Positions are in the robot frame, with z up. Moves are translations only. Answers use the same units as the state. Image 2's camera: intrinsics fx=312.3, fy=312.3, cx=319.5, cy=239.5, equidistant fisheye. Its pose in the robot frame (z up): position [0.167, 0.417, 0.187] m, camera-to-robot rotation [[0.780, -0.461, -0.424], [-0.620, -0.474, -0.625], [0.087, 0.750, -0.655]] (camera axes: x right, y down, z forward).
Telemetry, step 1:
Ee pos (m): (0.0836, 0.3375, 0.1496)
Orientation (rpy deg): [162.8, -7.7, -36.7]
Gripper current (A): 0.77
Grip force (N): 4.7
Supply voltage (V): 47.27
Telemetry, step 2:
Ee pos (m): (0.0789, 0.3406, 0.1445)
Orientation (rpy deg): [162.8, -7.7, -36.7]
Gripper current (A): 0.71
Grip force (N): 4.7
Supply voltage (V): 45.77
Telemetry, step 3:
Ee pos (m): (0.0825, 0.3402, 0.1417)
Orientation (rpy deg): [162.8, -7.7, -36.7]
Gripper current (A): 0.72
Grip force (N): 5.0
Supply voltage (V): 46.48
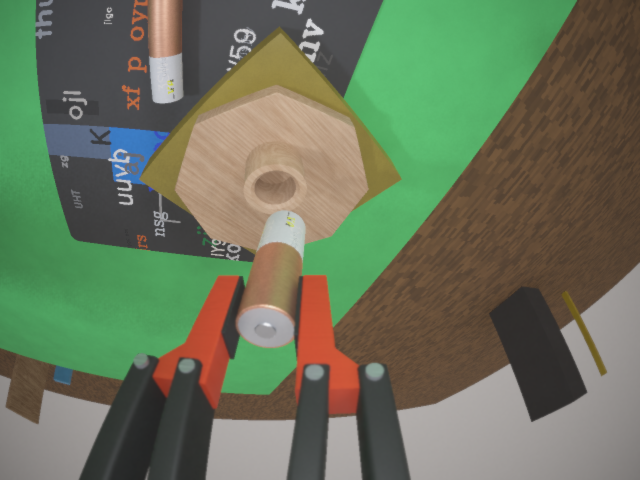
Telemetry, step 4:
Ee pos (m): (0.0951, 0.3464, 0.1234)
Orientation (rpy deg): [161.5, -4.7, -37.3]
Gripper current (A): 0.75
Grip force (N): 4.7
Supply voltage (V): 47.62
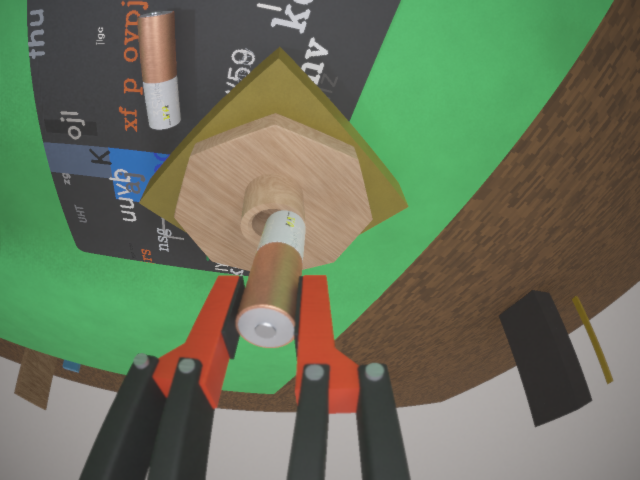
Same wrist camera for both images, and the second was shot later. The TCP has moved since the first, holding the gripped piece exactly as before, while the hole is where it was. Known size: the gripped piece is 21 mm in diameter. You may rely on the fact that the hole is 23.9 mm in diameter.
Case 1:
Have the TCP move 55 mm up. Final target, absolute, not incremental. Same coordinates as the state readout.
(0.0951, 0.3464, 0.1784)
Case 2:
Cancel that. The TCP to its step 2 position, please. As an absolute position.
(0.0789, 0.3406, 0.1445)
